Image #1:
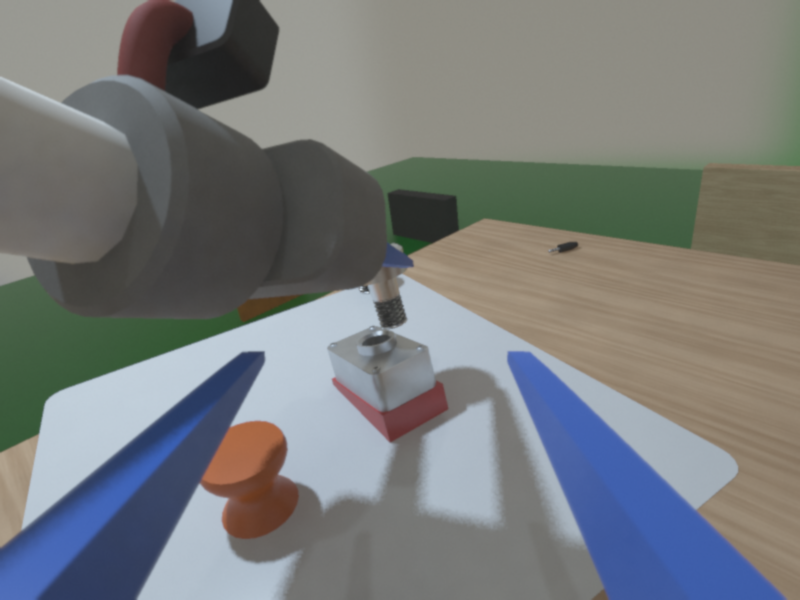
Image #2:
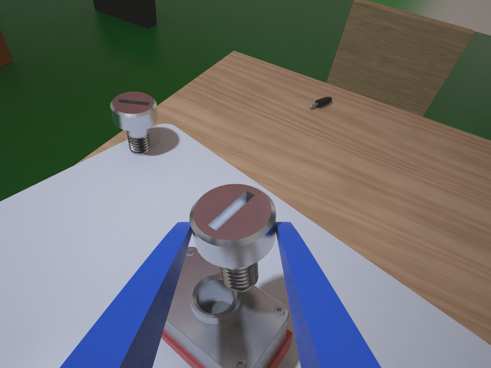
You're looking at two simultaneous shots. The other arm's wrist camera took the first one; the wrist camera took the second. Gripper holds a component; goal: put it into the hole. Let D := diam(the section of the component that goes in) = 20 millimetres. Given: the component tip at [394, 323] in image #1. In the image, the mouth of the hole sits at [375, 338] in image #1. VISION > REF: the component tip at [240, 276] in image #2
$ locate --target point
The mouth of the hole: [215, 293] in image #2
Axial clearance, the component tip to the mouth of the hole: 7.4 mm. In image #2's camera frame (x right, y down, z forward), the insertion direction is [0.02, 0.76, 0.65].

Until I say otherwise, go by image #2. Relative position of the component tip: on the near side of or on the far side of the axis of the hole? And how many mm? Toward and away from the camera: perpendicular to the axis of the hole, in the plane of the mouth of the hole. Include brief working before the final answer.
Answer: Image #2: tip at [240, 276], hole at [215, 293]
Image #1: tip at [394, 323], hole at [375, 338]
Let g be the gap along the axis, d the offset away from image #2's camera, and s the offset to the right in image #2
s ≈ 14.5 mm
In image #2 it looks 6.4 mm out along the axis: 0.52 g + 0.85 d - 0.06 s = 6.4
In image #1 it looks 6.3 mm out along the axis: 0.93 g + 0.33 d - 0.13 s = 6.3
Solving: g = 7.4 mm, d = 4.0 mm
So: 4.0 mm to the far side
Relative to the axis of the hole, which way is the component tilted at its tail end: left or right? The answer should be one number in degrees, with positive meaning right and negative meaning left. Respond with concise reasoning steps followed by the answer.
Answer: Tip at [240, 276]
50 mm back along its center line: [232, 212]
If it were straight, that would be at [237, 210]
The difference has a component of 4.6 px left
At about 2.28 px/mm, that's 4.6 / 2.28 = 2.0 mm
Its tail end leans asin(2.0 / 50) = 2° that way, so its tip points right
So: -2
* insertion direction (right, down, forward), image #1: [0.22, 0.93, 0.30]
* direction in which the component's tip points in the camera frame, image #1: [0.26, 0.92, 0.29]
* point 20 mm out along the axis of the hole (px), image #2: [211, 272]
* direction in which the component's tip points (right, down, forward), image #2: [0.06, 0.75, 0.66]
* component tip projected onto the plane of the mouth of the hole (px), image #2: [240, 284]
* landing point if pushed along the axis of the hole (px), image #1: [396, 333]
